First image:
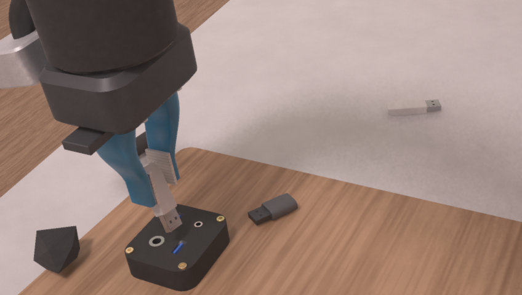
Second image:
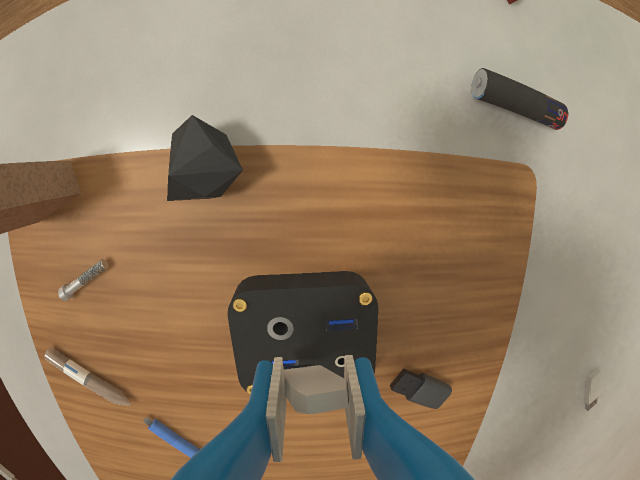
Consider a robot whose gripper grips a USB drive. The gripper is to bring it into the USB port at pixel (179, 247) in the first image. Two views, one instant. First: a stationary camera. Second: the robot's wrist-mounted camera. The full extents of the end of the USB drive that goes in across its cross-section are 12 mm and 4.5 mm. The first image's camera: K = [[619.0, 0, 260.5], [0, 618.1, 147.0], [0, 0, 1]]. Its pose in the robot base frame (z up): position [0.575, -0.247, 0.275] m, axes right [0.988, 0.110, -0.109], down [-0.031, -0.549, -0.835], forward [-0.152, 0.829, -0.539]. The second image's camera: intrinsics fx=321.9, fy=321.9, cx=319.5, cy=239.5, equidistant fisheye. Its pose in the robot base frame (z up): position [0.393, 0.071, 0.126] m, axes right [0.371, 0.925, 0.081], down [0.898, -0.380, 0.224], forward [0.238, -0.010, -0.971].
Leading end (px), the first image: (174, 228)
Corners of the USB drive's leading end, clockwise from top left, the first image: (166, 233), (177, 224), (182, 223), (171, 232)
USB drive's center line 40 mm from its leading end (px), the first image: (148, 171)
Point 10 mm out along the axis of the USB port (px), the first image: (176, 235)
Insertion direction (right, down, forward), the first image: [0.11, 0.84, 0.54]
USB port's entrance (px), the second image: (283, 365)
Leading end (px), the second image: (295, 371)
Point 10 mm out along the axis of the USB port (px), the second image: (283, 379)
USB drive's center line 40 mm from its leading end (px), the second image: (323, 397)
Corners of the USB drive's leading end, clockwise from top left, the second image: (278, 367), (310, 363), (311, 375), (279, 379)
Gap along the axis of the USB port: 10 mm
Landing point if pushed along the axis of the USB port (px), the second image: (294, 356)
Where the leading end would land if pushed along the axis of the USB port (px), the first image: (177, 241)
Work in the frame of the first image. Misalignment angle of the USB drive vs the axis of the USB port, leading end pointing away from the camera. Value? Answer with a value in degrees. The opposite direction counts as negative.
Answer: -26
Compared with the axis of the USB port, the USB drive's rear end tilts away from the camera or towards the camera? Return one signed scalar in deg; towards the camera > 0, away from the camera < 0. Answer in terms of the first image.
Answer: -26
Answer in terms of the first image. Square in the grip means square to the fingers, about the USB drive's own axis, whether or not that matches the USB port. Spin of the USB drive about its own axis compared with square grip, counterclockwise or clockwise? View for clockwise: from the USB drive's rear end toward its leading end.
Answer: Counterclockwise
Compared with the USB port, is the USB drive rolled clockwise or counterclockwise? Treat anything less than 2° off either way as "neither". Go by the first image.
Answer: neither
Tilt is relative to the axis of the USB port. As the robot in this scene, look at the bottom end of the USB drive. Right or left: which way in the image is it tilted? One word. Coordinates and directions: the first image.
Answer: right
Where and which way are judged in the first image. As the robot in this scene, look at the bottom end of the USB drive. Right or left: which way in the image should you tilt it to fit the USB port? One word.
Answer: left
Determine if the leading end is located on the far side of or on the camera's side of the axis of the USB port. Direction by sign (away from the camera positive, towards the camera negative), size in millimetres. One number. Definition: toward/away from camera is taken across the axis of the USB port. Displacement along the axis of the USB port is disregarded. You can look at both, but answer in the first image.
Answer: +6
